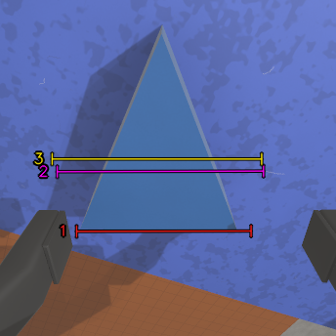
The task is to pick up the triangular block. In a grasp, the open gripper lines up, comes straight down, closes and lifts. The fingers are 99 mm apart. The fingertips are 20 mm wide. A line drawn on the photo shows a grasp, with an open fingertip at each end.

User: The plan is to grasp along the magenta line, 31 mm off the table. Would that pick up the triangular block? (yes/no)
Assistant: yes
